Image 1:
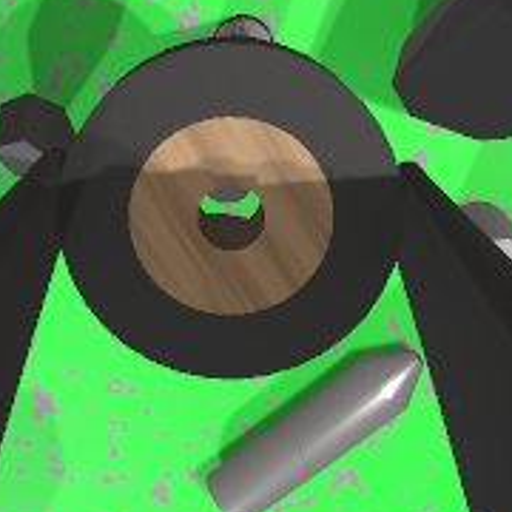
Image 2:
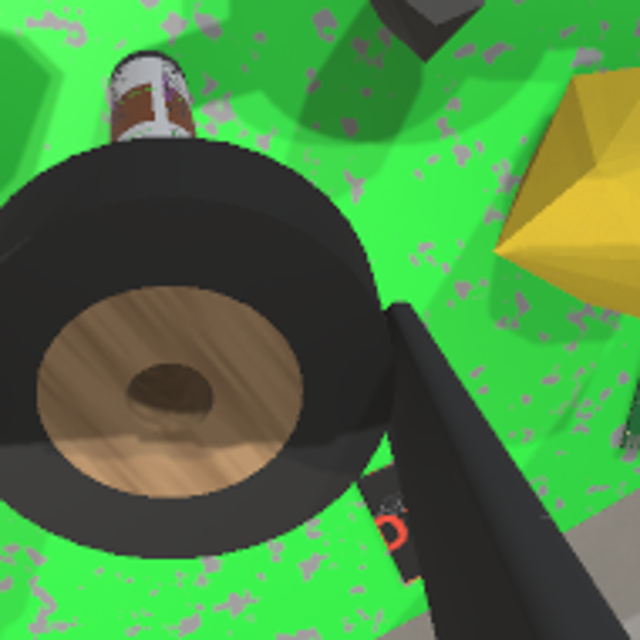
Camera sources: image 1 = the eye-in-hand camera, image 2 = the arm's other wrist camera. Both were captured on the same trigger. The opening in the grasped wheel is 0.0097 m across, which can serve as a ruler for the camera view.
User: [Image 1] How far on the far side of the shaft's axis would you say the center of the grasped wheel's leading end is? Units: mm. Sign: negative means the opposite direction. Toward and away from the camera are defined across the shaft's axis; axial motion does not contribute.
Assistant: 1.2
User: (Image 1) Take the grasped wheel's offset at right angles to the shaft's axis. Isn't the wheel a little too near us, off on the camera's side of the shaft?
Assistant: No
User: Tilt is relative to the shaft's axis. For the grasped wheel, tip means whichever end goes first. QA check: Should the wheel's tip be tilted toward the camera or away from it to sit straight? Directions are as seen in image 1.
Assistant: The tip should be tilted 7° toward the camera.
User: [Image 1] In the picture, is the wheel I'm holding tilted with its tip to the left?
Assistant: Yes
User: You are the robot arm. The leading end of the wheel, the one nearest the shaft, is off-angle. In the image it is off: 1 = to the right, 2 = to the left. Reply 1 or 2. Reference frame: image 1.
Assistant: 2
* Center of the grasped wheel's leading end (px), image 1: [229, 194]
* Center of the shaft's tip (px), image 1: [227, 179]
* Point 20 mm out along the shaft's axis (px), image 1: [221, 226]
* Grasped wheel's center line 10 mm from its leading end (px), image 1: [230, 209]
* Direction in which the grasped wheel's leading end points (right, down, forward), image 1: [0.01, -0.12, 0.99]
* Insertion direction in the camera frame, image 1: [0.05, -0.24, 0.97]
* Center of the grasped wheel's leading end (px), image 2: [169, 322]
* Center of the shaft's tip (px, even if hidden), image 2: [172, 318]
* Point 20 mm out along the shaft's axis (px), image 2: [181, 401]
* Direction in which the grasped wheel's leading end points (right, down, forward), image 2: [0.01, -0.57, 0.82]
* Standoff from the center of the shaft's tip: 3.4 mm
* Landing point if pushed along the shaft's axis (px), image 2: [167, 309]
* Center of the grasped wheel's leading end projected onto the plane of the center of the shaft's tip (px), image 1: [230, 187]
